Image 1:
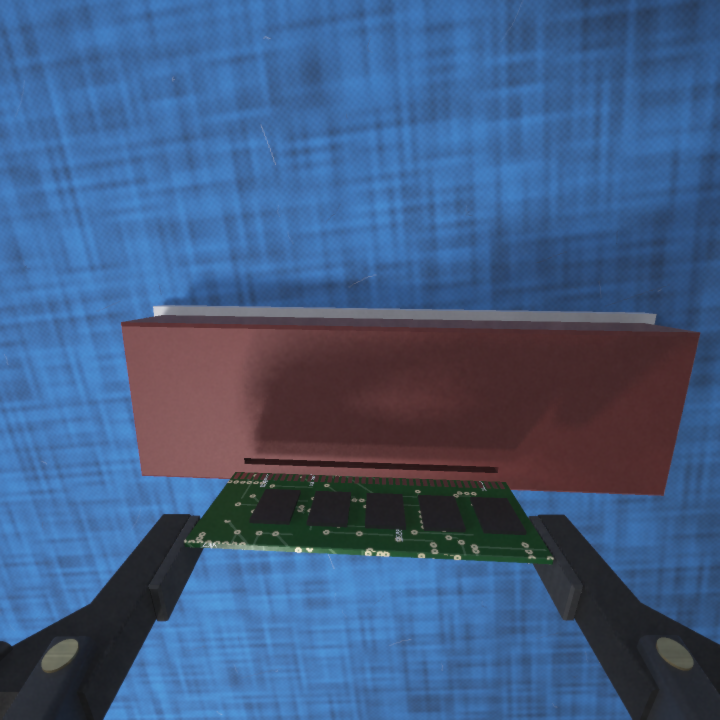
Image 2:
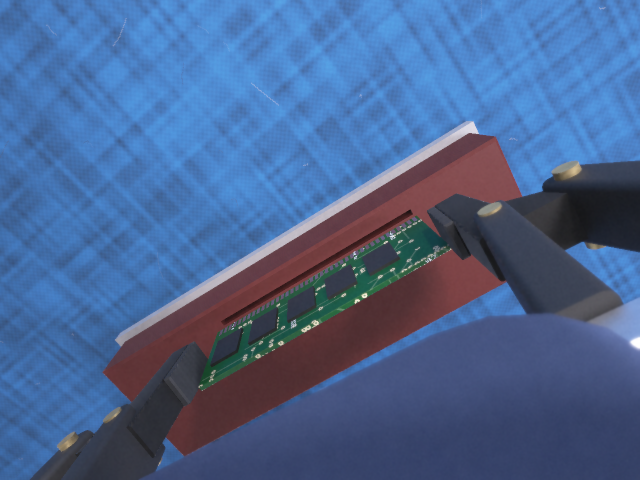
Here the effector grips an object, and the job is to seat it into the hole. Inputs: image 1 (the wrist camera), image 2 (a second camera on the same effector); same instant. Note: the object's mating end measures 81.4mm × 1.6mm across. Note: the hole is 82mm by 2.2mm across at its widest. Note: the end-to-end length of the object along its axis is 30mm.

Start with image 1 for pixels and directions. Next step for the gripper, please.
It's lined up and straight, so push it straight in.
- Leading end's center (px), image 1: (368, 478)
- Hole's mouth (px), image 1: (369, 465)
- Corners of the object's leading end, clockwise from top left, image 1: (241, 471), (499, 481), (498, 486), (241, 476)
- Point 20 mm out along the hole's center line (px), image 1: (367, 503)
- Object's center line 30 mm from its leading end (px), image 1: (364, 552)
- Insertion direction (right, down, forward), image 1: [0.05, -0.22, 0.97]
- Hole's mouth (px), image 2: (313, 269)
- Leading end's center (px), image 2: (314, 277)
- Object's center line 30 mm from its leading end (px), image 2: (318, 321)
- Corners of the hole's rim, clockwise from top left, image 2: (223, 319), (407, 211), (409, 216), (226, 323)
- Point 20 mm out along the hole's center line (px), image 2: (315, 293)
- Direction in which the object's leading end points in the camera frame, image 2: [-0.04, -0.32, 0.95]
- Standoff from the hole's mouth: 7.7 mm
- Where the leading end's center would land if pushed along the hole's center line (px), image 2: (313, 269)
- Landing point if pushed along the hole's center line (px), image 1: (368, 465)
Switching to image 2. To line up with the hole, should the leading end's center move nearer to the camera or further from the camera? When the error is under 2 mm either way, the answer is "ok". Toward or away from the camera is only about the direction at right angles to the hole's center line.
ok
